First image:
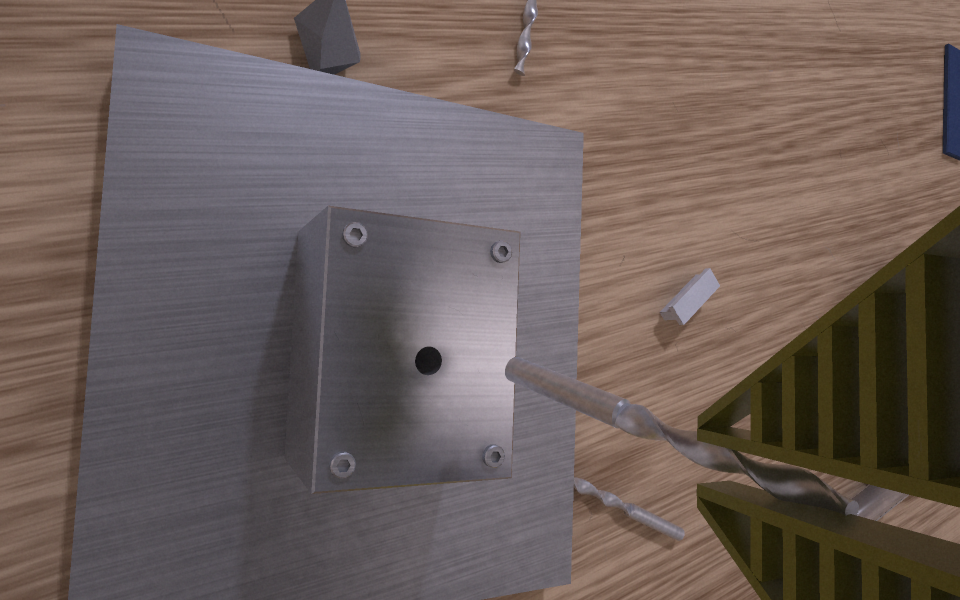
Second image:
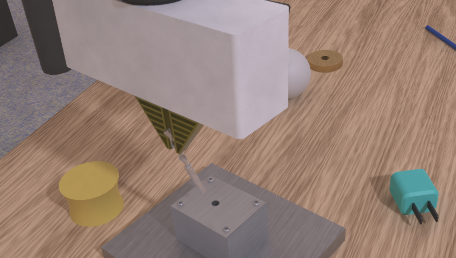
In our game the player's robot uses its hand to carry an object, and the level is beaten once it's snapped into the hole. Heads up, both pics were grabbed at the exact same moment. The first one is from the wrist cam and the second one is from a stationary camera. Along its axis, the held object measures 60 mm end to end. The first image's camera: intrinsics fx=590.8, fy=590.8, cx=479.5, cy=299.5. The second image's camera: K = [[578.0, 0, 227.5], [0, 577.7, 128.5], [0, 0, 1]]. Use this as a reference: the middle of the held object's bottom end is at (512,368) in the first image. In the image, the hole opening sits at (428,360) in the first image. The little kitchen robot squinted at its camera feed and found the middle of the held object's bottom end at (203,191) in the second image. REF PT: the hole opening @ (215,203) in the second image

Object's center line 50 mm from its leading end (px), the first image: (767,474)
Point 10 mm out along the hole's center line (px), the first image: (447,363)
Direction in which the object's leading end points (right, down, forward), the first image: [-0.61, -0.18, 0.77]
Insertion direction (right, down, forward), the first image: [-0.44, 0.04, 0.89]
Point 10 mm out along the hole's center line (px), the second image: (214,193)
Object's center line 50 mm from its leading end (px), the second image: (172,141)
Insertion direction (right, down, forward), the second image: [0.09, 0.82, 0.57]
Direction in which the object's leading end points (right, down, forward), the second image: [0.39, 0.74, 0.55]
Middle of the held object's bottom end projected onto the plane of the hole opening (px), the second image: (205,210)
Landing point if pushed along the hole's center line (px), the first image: (471,363)
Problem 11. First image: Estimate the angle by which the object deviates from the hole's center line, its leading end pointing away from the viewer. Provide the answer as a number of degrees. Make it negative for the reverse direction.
-14.2
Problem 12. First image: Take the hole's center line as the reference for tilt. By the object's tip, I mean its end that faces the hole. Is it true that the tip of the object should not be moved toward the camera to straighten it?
Yes
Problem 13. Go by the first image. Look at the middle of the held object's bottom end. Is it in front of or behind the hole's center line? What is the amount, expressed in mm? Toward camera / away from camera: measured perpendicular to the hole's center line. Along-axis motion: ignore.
Behind, 10.3 mm
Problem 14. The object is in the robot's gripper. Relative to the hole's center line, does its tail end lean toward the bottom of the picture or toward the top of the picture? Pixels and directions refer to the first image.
Down
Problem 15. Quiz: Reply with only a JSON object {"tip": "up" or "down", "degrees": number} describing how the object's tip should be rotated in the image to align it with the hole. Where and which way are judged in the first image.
{"tip": "down", "degrees": 11.0}
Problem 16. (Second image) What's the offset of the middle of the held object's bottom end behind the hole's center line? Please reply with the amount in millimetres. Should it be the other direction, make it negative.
-6.6
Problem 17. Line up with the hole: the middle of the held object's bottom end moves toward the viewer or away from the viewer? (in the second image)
Away
